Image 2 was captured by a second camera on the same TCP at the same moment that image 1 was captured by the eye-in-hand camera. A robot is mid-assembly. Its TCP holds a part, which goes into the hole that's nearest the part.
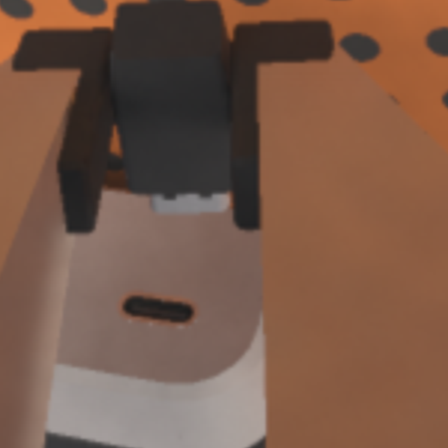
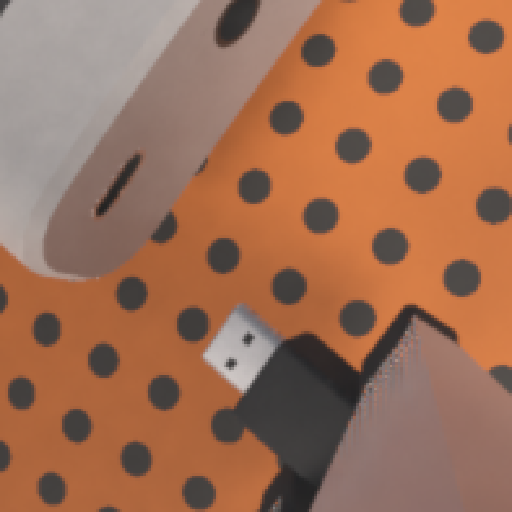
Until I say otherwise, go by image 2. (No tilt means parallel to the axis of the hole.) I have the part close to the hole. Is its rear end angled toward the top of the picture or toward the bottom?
Bottom
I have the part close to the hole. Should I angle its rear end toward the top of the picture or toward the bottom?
Top
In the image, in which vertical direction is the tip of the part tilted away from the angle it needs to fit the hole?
Up
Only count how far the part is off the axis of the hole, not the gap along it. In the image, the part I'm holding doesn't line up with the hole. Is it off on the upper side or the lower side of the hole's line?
lower
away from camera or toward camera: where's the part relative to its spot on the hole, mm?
away from camera, 3.9 mm
